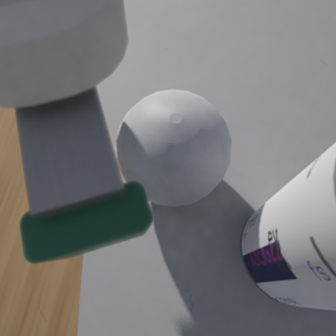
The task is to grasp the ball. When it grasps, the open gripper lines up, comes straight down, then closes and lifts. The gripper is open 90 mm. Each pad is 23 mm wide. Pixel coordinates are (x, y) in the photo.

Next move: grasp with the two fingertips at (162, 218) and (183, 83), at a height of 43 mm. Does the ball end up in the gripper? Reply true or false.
true
